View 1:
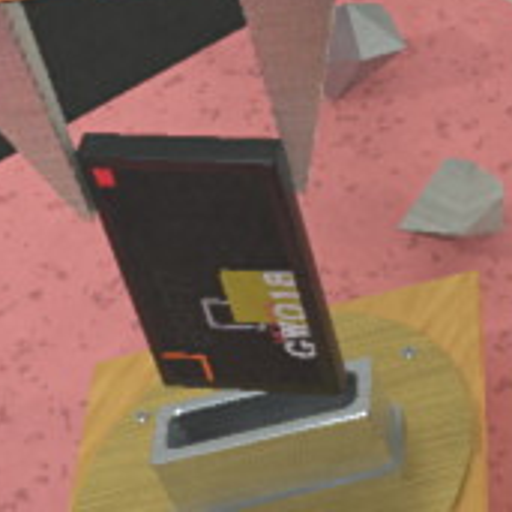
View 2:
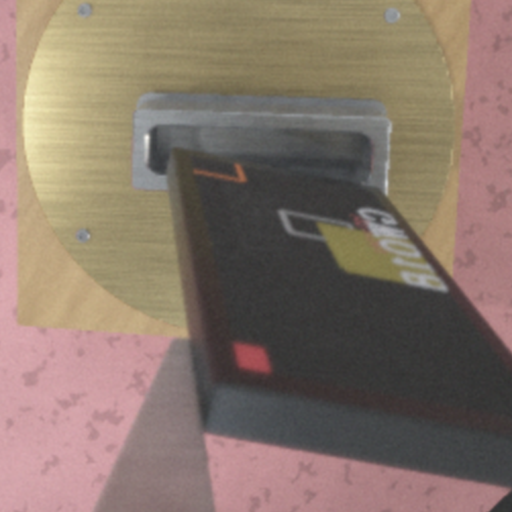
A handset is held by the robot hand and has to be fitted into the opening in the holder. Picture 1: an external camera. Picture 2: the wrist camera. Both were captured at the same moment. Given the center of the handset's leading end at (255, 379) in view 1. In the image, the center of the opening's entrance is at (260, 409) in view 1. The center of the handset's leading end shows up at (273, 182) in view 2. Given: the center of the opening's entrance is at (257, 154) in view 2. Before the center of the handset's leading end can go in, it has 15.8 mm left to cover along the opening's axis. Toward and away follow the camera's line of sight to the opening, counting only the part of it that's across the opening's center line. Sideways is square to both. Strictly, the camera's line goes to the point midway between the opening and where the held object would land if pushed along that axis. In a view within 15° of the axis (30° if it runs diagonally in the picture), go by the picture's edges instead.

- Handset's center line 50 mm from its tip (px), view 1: (218, 271)
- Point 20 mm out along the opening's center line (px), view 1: (236, 362)
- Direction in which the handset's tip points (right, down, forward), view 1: [0.11, 0.77, 0.63]
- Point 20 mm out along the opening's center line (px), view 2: (256, 168)
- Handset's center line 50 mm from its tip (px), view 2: (317, 272)
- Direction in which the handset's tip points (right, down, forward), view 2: [0.00, -0.28, 0.96]
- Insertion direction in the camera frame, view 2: [0.15, -0.13, 0.98]
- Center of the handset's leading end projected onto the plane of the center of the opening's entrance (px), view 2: (273, 170)
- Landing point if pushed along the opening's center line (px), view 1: (273, 416)

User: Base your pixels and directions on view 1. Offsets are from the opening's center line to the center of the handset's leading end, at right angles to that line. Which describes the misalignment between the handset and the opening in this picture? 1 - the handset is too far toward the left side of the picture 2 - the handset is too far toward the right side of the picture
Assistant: 2

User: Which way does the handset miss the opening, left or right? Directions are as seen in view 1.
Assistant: right

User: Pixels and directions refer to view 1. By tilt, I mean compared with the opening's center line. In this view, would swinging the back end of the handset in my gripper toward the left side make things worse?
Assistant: No

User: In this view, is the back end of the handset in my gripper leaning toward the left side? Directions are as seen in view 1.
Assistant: No

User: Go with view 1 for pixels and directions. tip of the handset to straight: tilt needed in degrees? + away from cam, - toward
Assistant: -11.5°

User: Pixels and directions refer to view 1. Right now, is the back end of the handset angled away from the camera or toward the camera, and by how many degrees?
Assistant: Toward the camera, 11.5 degrees

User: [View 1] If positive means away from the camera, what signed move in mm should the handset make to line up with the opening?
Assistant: +5.3 mm

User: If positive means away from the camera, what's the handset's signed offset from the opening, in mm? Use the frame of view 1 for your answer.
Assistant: -5.3 mm

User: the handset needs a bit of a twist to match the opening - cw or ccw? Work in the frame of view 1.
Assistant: ccw

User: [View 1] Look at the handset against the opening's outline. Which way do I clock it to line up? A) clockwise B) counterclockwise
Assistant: B

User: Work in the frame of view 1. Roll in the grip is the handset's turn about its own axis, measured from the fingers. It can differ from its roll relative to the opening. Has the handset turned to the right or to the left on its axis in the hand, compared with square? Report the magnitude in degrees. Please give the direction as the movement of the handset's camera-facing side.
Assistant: Left, 11.7 degrees

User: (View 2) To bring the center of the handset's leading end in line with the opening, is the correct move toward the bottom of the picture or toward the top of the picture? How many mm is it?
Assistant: Up, 4.0 mm

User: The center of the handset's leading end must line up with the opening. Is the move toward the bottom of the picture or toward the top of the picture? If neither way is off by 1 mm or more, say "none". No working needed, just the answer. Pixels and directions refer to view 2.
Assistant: Up
